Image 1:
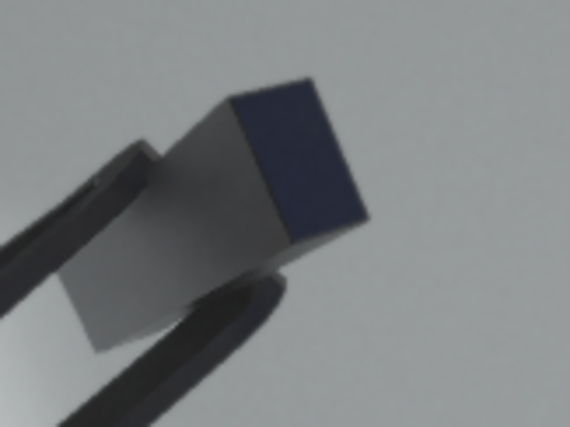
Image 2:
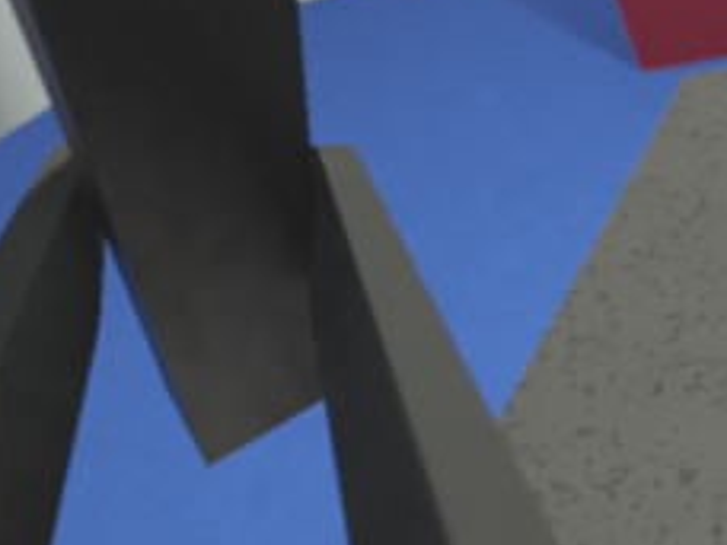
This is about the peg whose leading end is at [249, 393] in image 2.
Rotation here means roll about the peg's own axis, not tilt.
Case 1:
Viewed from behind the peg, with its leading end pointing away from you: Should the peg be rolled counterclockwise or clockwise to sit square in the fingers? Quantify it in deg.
clockwise, 28 degrees

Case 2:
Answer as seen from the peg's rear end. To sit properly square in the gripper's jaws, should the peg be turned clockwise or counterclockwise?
clockwise

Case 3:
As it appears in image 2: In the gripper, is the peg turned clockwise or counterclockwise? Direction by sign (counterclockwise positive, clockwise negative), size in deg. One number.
+28

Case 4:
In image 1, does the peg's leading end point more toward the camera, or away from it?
toward
